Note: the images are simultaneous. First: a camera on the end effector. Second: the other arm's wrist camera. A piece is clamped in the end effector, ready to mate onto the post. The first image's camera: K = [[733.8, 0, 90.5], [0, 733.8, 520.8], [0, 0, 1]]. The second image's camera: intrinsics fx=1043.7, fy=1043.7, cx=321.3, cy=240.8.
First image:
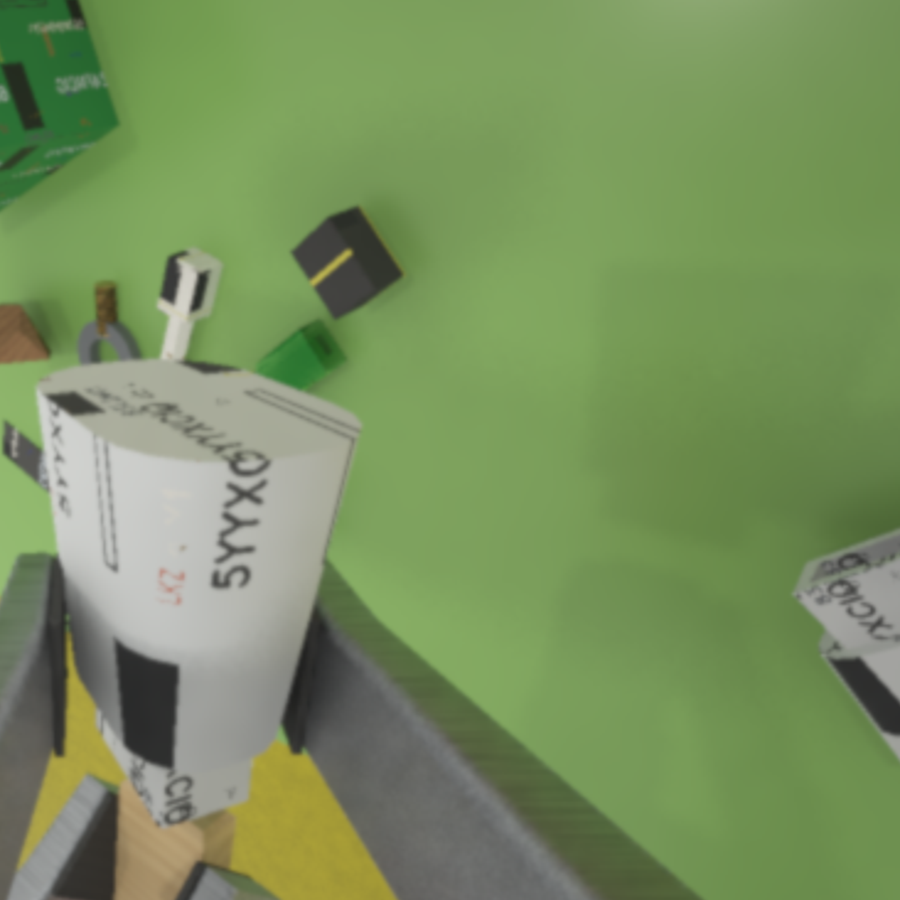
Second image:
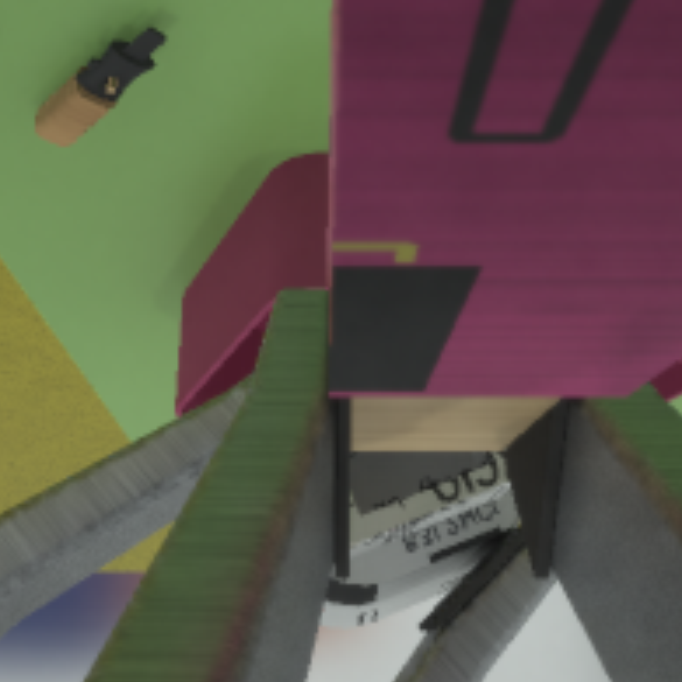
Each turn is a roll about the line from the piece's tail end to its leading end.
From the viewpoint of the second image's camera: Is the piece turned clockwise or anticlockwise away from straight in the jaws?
clockwise

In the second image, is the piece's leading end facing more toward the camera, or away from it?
toward
